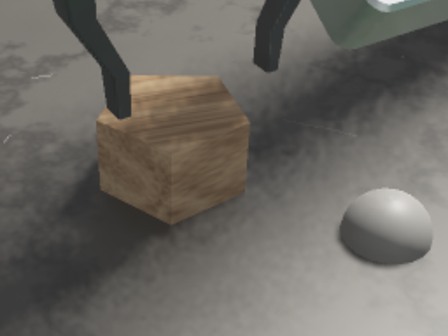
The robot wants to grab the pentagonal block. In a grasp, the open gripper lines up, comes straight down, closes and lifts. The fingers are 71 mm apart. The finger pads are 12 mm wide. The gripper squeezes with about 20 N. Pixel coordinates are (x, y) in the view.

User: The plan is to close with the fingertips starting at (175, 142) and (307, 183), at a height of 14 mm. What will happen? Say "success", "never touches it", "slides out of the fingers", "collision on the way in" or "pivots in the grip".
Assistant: collision on the way in
